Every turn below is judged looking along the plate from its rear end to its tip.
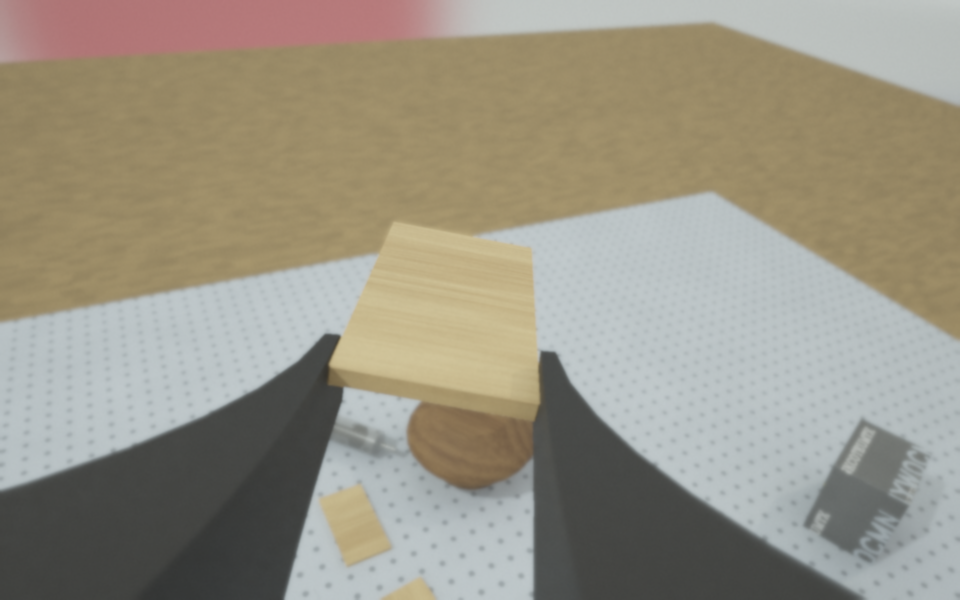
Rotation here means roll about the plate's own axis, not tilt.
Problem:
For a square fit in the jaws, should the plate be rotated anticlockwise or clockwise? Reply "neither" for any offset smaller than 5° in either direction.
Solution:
anticlockwise
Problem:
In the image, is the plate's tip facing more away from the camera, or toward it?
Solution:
away
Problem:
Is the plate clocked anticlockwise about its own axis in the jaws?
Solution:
no
